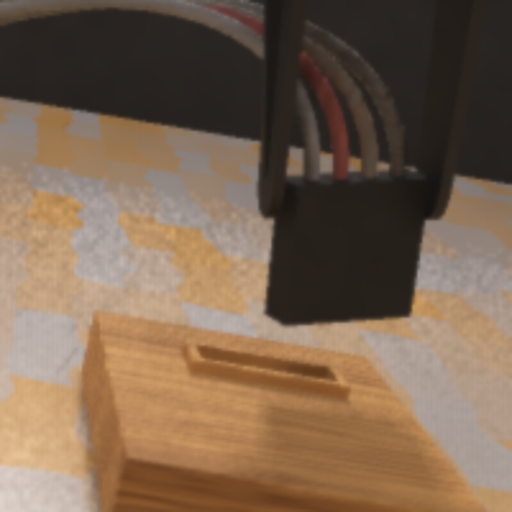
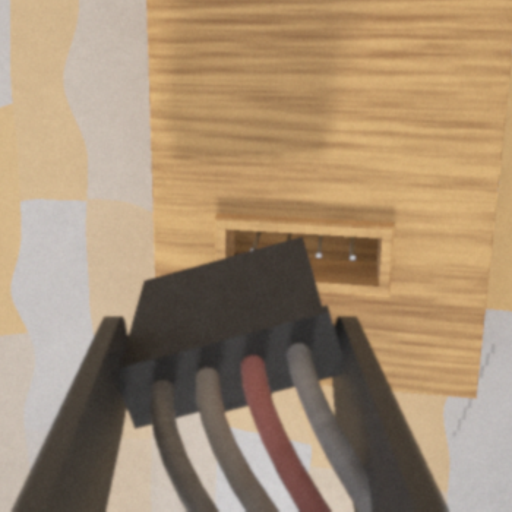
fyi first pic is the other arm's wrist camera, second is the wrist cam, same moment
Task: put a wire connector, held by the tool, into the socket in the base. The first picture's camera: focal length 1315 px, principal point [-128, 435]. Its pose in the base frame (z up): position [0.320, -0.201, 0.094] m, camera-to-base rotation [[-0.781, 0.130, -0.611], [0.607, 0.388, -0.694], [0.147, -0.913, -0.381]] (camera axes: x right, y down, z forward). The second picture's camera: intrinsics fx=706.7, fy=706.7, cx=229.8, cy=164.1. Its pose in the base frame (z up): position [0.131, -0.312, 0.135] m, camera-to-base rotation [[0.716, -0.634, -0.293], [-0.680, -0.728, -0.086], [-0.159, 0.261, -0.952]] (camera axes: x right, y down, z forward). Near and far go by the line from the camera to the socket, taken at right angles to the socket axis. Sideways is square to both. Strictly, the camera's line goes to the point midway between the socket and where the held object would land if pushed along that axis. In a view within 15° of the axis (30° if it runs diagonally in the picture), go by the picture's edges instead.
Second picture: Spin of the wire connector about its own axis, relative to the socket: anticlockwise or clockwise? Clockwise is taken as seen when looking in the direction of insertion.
anticlockwise
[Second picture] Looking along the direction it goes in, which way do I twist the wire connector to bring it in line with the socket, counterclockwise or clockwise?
Twist it 17° clockwise.
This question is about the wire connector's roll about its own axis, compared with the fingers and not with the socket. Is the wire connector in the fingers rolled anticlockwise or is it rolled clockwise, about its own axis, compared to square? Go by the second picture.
anticlockwise
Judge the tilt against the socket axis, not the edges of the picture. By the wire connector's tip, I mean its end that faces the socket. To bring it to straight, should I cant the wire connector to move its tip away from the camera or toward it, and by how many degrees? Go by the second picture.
Tip toward the camera, 2°
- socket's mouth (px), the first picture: [266, 362]
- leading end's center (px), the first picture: [336, 316]
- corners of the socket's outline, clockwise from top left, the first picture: [195, 344], [329, 367], [339, 382], [201, 358]
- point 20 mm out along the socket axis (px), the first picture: [292, 268]
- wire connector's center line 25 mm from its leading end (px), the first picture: [352, 191]
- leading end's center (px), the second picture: [230, 280]
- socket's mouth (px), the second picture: [301, 257]
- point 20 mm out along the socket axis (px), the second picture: [293, 308]
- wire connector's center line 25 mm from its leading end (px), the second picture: [229, 360]
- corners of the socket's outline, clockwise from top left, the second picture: [225, 229], [382, 238], [379, 286], [225, 276]
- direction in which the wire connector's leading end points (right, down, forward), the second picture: [0.00, -0.26, 0.97]
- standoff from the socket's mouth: 12.0 mm
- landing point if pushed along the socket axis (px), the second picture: [240, 253]
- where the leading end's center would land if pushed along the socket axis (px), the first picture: [320, 372]
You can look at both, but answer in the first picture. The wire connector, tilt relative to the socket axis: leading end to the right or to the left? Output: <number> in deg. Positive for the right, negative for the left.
9
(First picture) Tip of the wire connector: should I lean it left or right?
Left.
